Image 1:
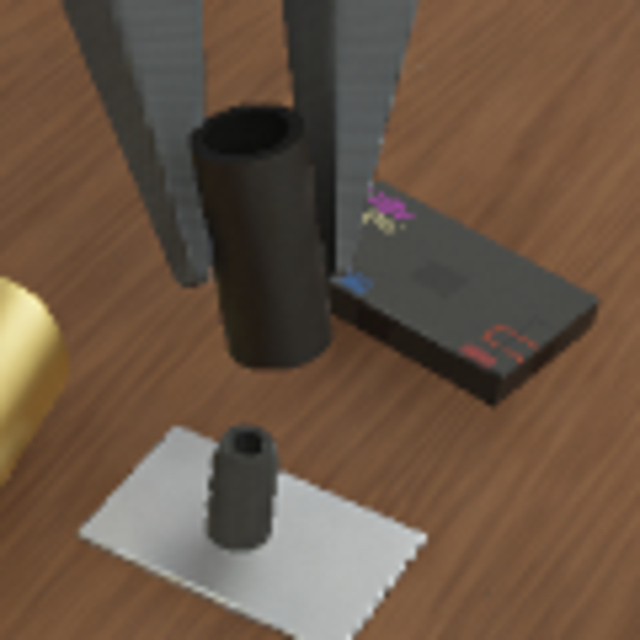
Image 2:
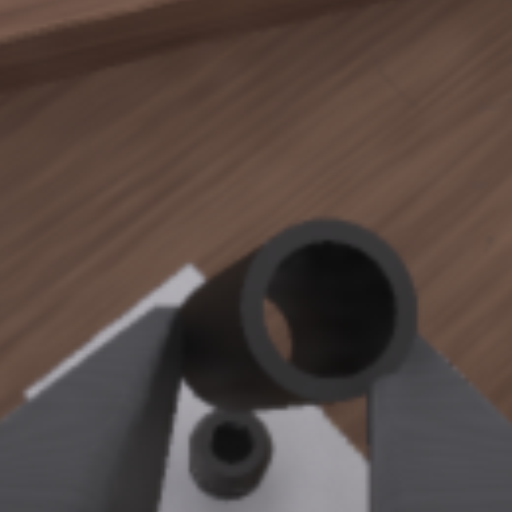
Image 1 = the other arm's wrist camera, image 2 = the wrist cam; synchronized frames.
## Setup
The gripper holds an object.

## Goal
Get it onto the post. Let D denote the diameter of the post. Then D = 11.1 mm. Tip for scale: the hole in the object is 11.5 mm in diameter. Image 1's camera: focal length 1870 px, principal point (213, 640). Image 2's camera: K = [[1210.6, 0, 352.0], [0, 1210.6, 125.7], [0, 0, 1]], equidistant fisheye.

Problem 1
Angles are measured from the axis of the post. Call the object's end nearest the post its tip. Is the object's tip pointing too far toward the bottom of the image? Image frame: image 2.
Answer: No
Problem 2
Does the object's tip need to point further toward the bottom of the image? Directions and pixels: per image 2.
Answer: Yes
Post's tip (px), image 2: (231, 442)
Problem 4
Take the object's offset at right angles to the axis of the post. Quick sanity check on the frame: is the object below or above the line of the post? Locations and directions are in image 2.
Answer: Above
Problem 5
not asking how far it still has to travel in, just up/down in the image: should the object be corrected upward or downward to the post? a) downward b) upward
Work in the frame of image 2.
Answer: a
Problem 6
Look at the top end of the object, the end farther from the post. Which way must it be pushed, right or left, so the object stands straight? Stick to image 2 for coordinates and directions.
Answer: Left
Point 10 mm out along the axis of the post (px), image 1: (253, 394)
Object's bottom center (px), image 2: (239, 343)
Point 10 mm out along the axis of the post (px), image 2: (234, 429)
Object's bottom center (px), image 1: (280, 340)
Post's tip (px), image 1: (247, 443)
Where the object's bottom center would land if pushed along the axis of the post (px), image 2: (231, 390)
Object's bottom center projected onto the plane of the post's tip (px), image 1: (263, 472)
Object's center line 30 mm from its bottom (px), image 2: (321, 313)
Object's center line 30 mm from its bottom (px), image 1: (249, 152)
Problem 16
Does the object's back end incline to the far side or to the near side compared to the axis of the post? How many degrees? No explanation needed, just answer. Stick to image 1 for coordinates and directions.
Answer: Far side, 3°
